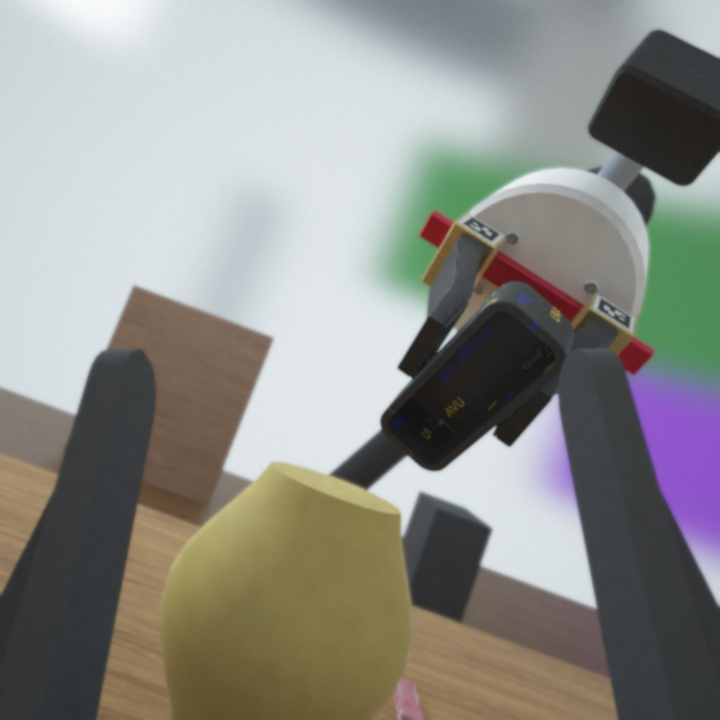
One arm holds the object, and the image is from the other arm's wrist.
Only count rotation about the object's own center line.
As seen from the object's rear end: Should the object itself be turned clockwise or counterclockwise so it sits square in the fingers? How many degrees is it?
clockwise, 9 degrees
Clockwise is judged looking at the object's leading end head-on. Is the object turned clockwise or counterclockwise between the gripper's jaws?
clockwise
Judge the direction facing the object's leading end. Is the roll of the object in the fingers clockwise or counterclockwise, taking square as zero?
clockwise
